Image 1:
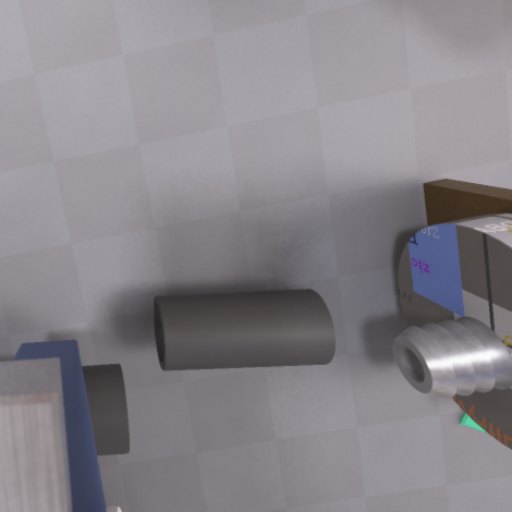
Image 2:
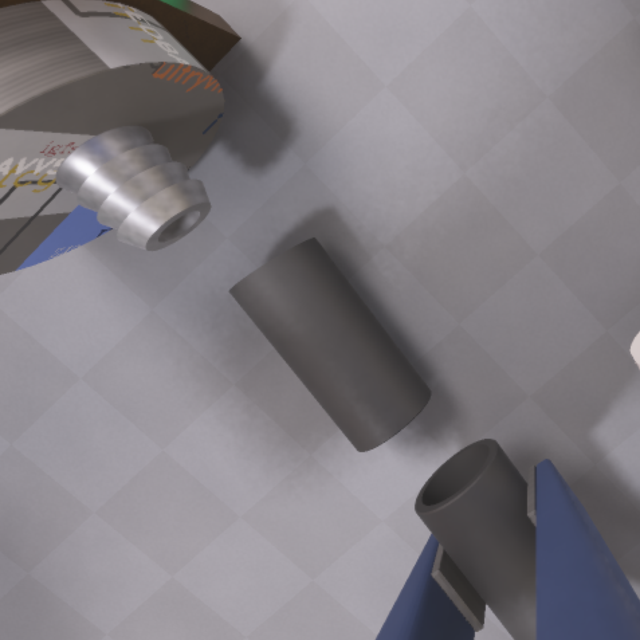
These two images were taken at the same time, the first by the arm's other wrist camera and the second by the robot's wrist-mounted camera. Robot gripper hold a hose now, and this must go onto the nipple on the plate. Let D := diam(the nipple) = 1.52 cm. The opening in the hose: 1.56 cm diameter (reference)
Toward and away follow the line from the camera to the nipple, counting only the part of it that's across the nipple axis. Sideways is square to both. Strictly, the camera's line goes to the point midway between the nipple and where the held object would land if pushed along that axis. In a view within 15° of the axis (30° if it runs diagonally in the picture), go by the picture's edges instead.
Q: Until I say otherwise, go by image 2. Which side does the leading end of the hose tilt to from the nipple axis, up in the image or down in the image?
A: Up
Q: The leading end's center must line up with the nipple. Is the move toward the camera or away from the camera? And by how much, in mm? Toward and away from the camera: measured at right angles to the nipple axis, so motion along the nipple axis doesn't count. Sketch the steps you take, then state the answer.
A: Image 2: leading end at (455, 473), nipple at (179, 226)
Image 1: leading end at (124, 406), nipple at (411, 364)
Let g be the gap along the axis, d the offset away from image 2's camera, and s the offset downward in image 2
s ≈ -1.4 mm
In image 2 it looks 63.2 mm out along the axis: 0.96 g + 0.29 d = 63.2
In image 1 it looks -2.0 mm across the axis (down is positive): -0.91 d - 0.42 s = -2.0
Solving: g = 65.0 mm, d = 2.8 mm
Answer: Toward, 2.8 mm
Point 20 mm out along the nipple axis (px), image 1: (320, 380)
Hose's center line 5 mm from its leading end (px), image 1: (103, 407)
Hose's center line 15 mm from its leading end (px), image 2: (500, 532)
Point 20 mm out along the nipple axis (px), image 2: (270, 311)
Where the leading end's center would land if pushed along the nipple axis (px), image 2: (190, 225)
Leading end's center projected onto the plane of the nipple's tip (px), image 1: (401, 356)
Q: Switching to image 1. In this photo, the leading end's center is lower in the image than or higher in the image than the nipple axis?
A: Higher
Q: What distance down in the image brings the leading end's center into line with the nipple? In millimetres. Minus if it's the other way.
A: 1.9
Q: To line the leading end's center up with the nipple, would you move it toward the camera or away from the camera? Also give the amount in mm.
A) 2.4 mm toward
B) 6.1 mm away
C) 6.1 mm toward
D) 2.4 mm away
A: A
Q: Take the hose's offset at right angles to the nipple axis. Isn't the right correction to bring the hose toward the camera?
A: Yes
